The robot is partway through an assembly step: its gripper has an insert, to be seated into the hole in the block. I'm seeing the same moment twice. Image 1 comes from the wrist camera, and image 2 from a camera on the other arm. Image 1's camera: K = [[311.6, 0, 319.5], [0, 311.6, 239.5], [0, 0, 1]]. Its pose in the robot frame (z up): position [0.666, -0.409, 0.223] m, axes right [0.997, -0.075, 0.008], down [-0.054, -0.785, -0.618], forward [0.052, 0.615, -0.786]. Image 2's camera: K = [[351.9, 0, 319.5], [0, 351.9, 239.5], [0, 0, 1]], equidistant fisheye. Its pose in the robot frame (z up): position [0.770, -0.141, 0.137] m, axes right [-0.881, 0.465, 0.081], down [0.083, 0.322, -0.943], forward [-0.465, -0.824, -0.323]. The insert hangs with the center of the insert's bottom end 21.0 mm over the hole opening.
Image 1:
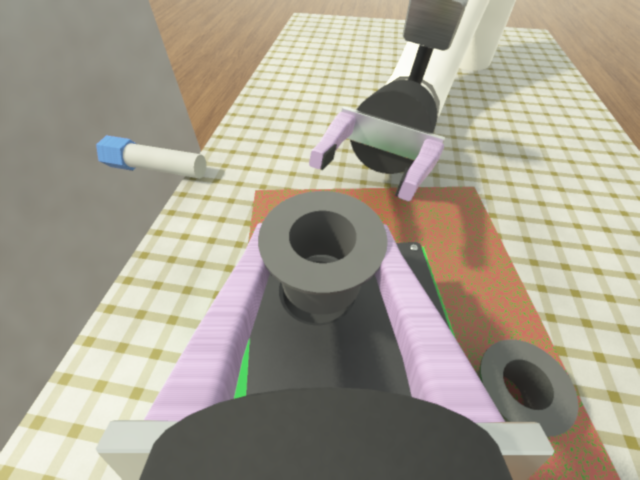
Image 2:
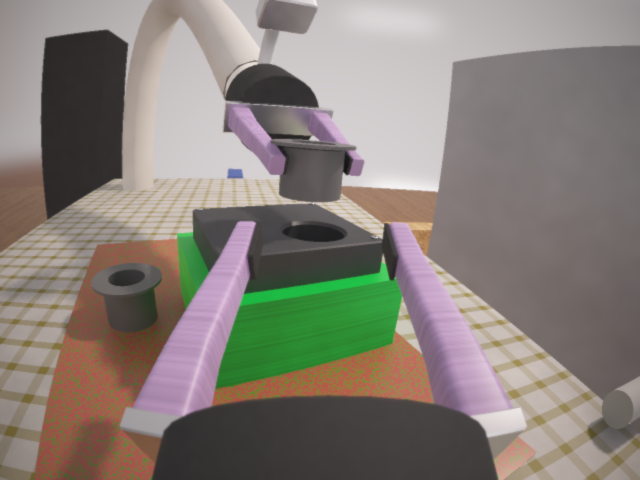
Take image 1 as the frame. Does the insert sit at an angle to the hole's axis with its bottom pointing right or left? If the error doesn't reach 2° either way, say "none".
none
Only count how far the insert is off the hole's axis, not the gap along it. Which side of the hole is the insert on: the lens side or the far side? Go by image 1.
the lens side
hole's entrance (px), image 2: x=313, y=230
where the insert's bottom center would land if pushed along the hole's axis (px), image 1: x=321, y=298
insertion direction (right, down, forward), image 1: [-0.01, 0.62, 0.79]
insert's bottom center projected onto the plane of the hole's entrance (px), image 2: x=307, y=227
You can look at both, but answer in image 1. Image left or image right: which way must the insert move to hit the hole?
Image left
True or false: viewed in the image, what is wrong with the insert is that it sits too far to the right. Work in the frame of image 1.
True
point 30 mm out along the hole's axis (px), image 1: x=317, y=256
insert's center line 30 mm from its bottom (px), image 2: x=313, y=146
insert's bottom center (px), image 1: x=321, y=277
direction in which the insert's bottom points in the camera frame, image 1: [-0.01, 0.62, 0.79]
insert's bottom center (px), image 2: x=309, y=195
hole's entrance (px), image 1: x=317, y=288
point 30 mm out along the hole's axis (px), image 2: x=317, y=182
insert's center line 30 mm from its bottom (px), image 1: x=322, y=239
